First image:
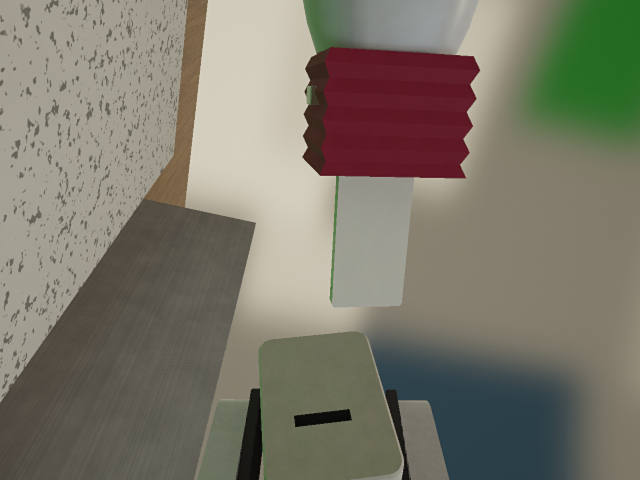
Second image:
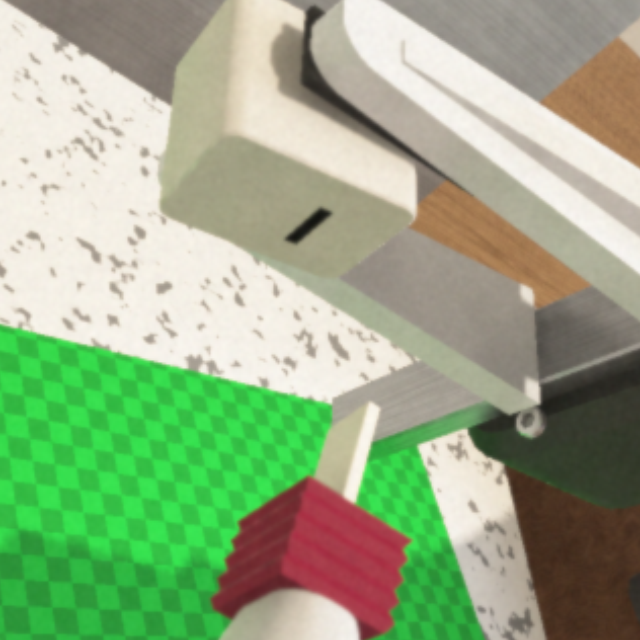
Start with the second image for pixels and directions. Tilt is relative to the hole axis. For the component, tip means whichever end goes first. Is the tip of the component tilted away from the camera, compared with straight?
Yes
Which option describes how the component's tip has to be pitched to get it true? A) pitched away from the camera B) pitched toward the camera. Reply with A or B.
B
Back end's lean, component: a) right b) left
b
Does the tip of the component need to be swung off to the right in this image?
No.
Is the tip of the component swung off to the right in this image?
Yes.
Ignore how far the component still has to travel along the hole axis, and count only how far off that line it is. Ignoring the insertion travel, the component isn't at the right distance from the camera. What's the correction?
Move it farther from the camera.
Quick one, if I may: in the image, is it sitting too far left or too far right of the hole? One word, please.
right
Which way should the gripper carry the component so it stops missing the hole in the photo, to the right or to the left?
It should carry it to the left.
